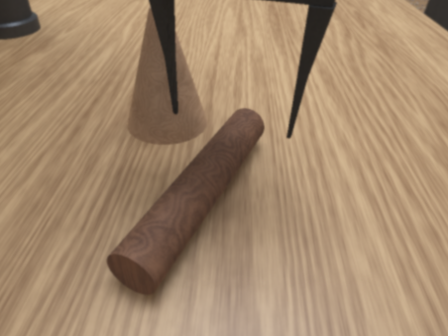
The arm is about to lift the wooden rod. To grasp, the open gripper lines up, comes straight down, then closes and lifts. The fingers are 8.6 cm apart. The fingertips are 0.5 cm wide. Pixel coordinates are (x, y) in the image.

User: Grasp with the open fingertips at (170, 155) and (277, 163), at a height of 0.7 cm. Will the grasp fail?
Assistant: No
